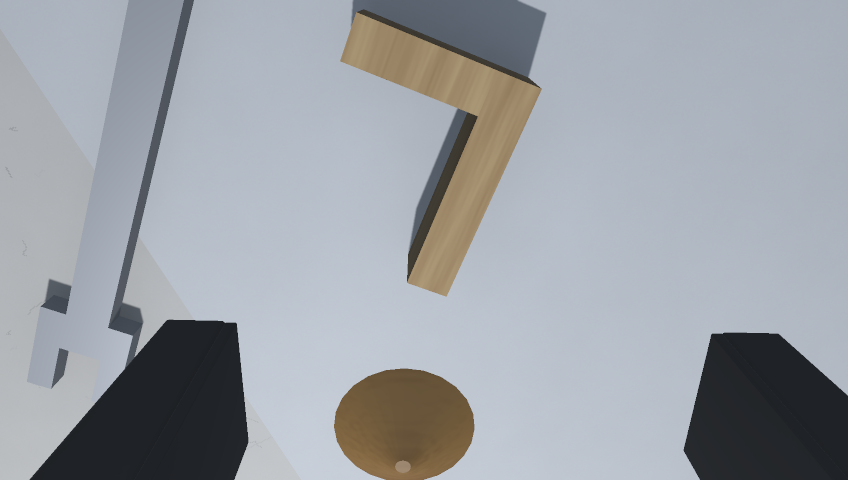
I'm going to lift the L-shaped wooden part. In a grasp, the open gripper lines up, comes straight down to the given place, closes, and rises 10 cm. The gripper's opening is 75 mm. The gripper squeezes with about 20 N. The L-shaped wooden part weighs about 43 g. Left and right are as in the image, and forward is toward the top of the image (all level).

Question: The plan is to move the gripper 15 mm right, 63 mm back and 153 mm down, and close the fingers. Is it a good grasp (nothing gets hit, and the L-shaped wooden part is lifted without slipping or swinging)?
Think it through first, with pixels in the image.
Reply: Open fingertips: [387, 294] and [559, 298]
Their height above the table: 11 mm
Way in: clear.
The fingers overlap it by 18 mm from their tips.
They only catch its edge, so the first finger pushes it aside.
Answer: No.

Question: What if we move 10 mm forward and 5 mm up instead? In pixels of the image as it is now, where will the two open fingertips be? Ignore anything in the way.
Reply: [227, 349] and [719, 359]

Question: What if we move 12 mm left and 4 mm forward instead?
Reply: [163, 361] and [624, 371]
